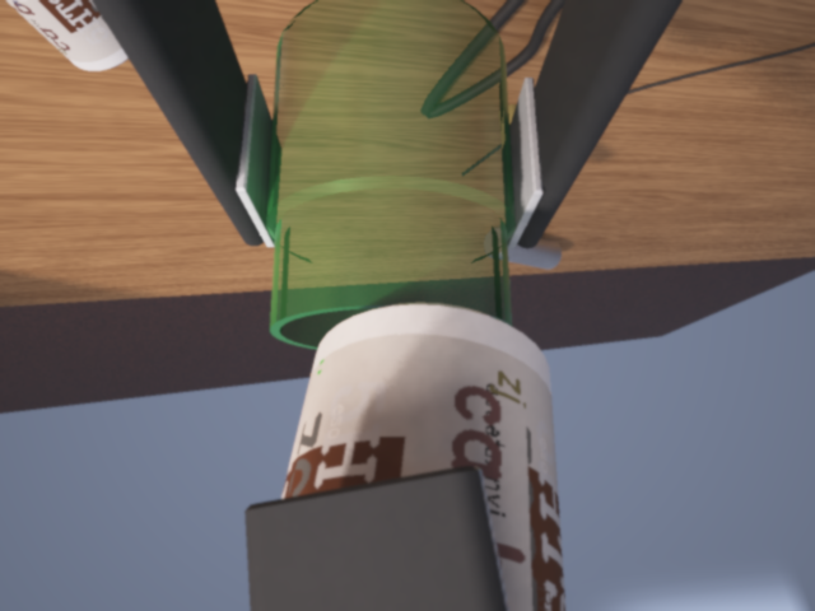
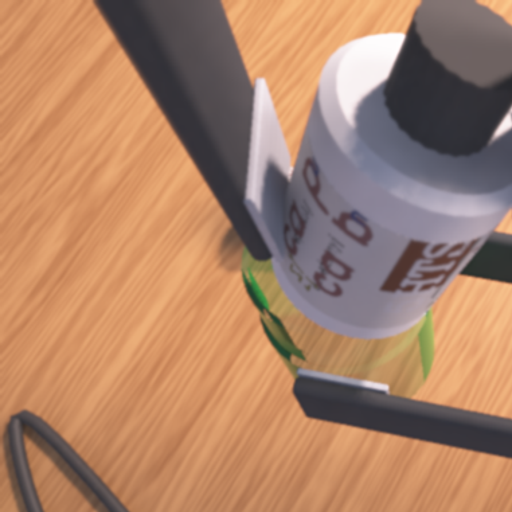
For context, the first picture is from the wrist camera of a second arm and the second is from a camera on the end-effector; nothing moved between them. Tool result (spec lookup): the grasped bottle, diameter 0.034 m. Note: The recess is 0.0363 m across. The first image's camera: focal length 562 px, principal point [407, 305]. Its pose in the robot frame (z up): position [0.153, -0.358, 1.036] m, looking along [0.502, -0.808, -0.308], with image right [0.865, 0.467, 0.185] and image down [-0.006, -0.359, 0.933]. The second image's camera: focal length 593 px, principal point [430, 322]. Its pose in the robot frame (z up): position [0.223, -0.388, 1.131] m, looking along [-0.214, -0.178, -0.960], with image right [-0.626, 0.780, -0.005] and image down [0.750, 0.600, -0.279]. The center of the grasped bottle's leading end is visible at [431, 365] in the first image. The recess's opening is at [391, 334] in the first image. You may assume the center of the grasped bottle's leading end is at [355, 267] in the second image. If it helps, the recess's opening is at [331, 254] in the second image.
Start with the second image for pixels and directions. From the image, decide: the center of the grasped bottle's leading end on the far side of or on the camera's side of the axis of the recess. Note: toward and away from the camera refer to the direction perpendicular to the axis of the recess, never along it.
camera's side
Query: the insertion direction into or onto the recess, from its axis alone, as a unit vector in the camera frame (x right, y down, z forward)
[0.04, 0.45, 0.89]
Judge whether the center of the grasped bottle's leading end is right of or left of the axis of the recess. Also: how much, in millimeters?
right, 4.0 mm
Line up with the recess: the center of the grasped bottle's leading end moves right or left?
left
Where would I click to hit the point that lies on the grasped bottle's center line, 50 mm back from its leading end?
[459, 72]
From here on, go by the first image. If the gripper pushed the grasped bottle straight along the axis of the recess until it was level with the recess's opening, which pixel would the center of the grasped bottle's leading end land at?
[431, 324]
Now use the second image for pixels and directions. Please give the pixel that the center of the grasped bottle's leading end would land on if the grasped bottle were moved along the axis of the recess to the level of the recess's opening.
[359, 283]
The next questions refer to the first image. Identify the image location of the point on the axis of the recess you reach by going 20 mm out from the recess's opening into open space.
[392, 460]
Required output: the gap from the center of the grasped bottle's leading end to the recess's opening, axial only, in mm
6.4 mm
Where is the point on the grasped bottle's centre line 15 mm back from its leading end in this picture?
[423, 461]
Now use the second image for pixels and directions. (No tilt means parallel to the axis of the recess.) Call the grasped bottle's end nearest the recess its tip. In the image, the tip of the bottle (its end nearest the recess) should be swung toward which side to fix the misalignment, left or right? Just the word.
right
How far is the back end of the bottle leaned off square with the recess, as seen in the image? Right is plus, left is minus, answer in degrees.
24°
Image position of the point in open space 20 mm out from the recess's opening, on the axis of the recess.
[311, 195]
